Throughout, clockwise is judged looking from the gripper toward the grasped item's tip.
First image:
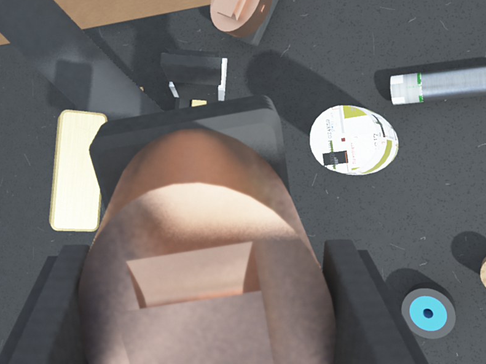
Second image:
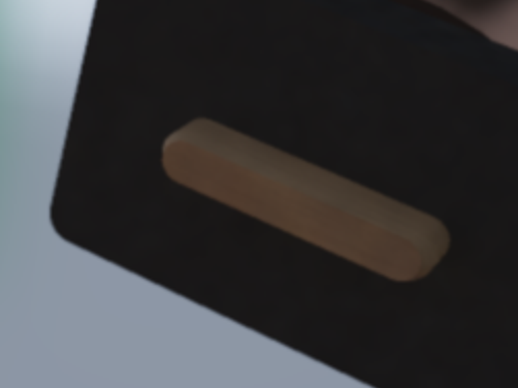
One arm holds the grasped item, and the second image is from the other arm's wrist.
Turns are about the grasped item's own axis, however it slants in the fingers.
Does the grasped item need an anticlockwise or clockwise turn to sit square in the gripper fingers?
clockwise
